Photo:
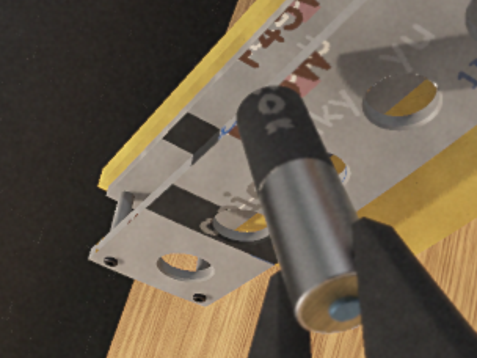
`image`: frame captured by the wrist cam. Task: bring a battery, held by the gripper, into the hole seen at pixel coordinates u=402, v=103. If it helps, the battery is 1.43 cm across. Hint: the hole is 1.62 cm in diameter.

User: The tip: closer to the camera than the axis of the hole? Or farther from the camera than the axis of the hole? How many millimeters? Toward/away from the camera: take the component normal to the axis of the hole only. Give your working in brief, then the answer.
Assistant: Tip at (270, 114), hole at (402, 103)
Gap along the axis ≈ 8.4 mm
Pushed straight in, it lands at (273, 85)
Its miss has a component of 22.1 px closer to the camera
Scale that way ≈ 3.32 px/mm
Offset = 22.1 / 3.32 = 6.7 mm
Final answer: Closer, 6.7 mm

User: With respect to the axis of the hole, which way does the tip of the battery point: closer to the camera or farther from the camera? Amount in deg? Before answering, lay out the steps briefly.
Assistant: If it were straight, the battery would be seen about 47° from end-on
It's seen about 37° from end-on
Its tail end leans 47 - 37 = 10° closer to the camera, so its tip points farther from the camera
Final answer: Farther, 10°

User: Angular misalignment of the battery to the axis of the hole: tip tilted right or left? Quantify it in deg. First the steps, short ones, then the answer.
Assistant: Tip at (270, 114)
50 mm back along its center line: (345, 305)
If it were straight, that would be at (251, 346)
The difference has a component of 96.5 px right
At about 6.83 px/mm, that's 96.5 / 6.83 = 14.1 mm
Its tail end leans asin(14.1 / 50) = 16° that way, so its tip points left
Final answer: Left, 16°

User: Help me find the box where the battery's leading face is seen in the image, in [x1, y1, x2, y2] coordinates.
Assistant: [235, 84, 305, 142]

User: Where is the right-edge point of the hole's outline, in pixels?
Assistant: (439, 101)

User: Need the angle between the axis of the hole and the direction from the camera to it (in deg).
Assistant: 46°

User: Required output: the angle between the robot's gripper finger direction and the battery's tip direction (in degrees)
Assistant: 19°
